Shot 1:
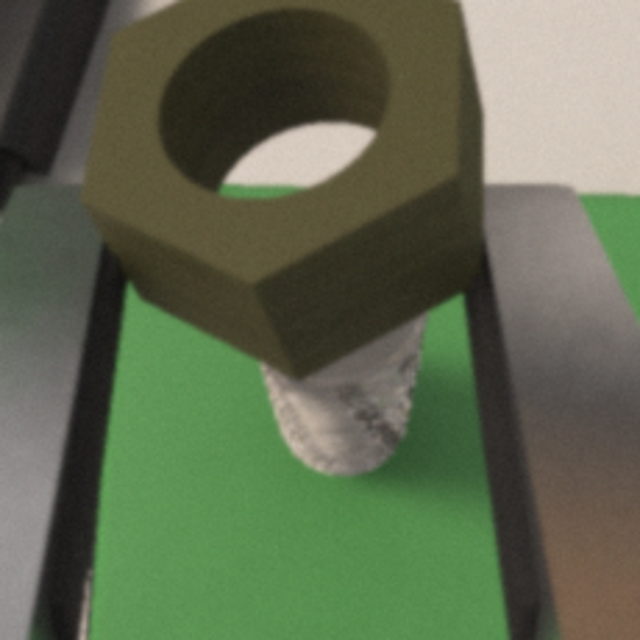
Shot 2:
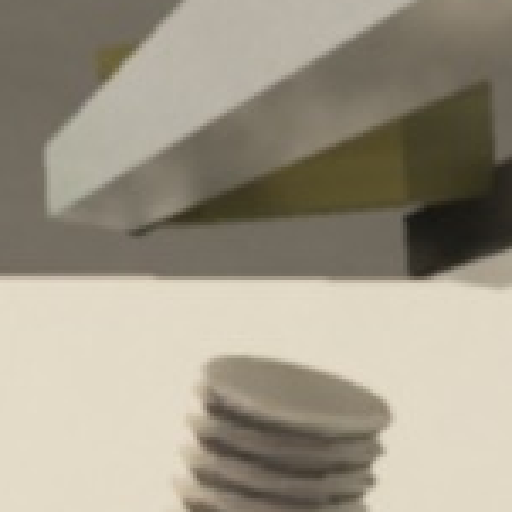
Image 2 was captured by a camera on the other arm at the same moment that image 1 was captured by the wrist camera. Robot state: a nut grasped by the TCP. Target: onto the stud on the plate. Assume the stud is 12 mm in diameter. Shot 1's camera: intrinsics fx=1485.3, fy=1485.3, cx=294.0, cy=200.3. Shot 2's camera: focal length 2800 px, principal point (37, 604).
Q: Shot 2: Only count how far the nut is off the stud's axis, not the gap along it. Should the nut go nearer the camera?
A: Yes
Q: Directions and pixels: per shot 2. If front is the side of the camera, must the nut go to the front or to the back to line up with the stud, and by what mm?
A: To the front, 1.4 mm.
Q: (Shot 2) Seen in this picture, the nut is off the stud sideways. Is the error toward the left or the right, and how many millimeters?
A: Toward the left, 2.1 mm
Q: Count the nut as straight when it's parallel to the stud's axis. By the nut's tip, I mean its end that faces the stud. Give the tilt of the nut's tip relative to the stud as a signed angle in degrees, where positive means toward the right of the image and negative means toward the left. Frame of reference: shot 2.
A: +19°
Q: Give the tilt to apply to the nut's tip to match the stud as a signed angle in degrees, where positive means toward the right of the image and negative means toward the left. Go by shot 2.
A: -19°
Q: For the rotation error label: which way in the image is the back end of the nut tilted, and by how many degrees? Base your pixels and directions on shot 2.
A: Left, 19°
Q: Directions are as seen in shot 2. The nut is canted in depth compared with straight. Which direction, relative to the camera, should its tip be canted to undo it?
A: Away from the camera
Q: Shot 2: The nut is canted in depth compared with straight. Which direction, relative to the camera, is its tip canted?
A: Toward the camera
